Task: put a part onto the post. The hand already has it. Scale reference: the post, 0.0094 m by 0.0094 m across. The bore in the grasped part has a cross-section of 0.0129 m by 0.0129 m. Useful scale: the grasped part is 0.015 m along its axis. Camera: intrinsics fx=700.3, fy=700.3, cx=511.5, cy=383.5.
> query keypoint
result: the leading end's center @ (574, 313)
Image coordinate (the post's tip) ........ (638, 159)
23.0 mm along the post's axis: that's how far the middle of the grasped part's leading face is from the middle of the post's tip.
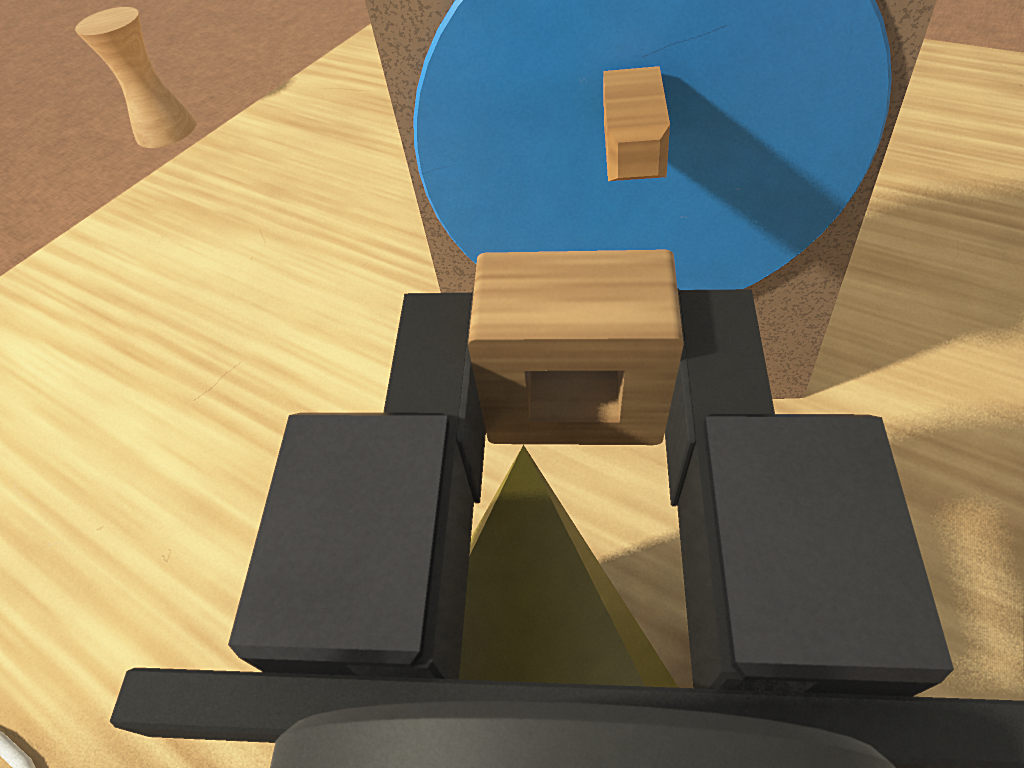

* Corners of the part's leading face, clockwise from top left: (476, 251), (674, 247), (655, 364), (494, 364)
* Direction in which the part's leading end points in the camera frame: [0.05, -0.83, 0.56]
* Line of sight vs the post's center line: 33°
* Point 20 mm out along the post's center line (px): (648, 241)
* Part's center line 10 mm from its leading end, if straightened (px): (575, 363)
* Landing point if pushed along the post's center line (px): (572, 216)

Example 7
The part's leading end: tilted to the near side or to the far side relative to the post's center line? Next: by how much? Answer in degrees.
Near side, 5°

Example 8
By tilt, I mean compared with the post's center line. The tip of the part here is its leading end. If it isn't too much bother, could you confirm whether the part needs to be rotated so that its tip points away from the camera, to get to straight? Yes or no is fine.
Yes

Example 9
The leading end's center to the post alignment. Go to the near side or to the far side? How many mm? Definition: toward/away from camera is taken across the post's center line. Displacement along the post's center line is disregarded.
Near side, 10 mm

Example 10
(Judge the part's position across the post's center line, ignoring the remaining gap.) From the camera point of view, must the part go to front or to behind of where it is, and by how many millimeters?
To front, 10 mm

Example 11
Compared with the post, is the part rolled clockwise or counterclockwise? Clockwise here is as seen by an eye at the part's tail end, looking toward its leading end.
Clockwise

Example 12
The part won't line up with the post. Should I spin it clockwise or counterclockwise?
Spin it 2° counterclockwise.
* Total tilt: 5°
